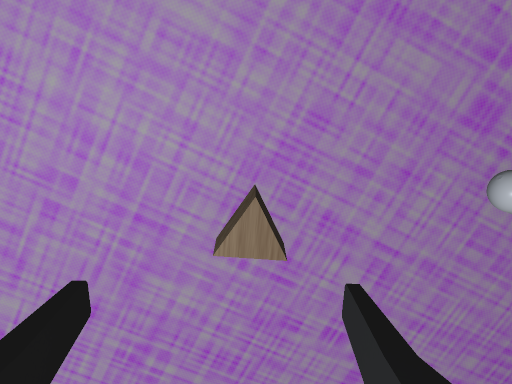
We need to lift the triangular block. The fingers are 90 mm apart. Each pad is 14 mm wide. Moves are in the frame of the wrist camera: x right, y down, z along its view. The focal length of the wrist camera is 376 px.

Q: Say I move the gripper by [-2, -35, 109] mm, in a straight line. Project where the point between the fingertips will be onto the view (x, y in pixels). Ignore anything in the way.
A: [231, 196]

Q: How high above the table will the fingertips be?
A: -19 mm

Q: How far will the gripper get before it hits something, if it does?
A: About 97 mm

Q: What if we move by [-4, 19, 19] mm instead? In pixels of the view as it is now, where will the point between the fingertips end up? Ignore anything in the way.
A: [211, 330]

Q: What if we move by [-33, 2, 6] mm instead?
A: [129, 297]
